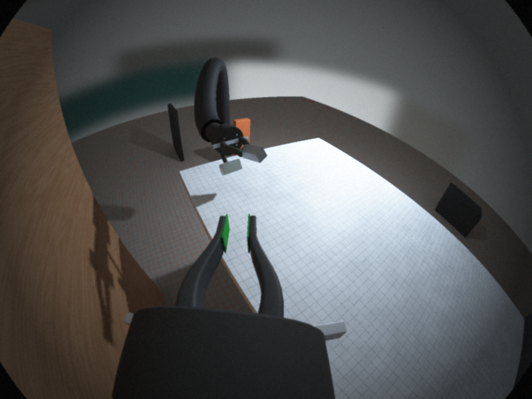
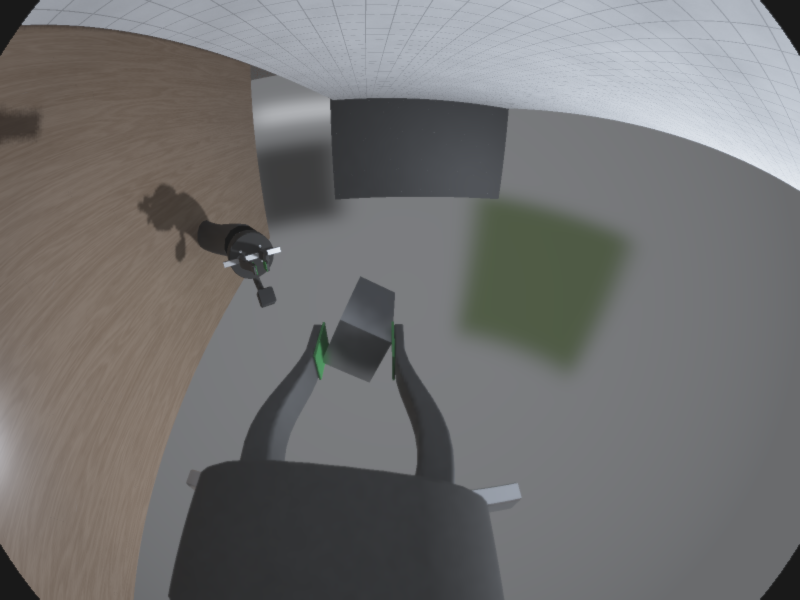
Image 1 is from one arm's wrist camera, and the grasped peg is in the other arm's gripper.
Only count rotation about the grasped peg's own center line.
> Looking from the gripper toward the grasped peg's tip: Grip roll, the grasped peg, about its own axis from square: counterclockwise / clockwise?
clockwise

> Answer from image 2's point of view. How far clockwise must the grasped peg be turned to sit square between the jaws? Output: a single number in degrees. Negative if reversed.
-27

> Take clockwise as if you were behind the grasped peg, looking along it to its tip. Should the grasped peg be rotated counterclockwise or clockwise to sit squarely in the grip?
counterclockwise

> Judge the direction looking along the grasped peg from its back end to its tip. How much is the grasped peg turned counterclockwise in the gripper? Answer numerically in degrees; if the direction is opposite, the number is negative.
-27
